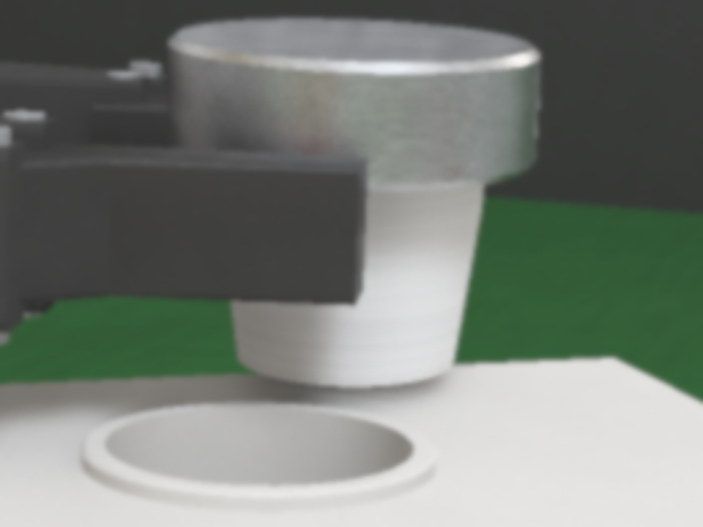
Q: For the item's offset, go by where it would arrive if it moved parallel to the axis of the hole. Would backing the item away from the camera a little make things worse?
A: Yes
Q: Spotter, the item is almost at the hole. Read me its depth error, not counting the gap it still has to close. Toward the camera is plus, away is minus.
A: -40.2 mm
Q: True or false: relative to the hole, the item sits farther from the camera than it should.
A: True
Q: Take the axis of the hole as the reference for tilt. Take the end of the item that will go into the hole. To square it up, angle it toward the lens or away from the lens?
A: Toward the lens
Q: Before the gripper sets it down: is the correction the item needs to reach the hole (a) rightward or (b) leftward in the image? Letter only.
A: b
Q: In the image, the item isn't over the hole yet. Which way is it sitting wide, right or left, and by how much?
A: Right, 9.3 mm
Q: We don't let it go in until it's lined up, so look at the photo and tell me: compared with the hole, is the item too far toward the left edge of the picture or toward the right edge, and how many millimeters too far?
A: Toward the right edge, 9.3 mm
